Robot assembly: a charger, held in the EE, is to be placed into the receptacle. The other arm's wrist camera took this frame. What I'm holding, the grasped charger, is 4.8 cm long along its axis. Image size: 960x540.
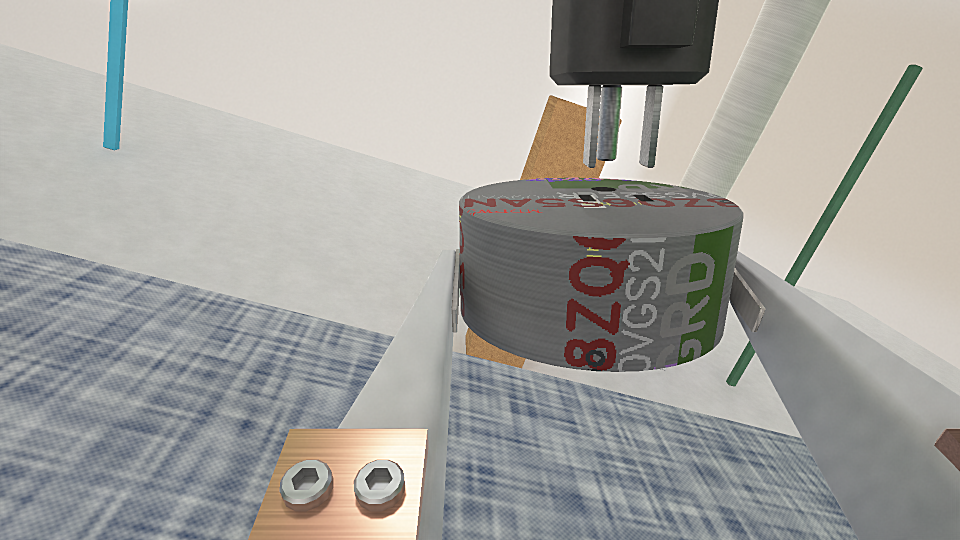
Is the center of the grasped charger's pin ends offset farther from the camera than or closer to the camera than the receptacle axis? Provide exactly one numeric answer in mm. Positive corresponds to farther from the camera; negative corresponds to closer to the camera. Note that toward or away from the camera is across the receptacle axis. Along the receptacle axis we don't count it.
0.0
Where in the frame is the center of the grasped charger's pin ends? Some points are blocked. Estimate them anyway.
(612,163)
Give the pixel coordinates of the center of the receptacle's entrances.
(609,193)
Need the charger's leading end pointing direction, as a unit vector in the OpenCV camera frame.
[0.00, 0.94, 0.33]
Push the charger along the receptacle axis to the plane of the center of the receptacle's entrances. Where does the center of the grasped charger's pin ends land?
(609,193)
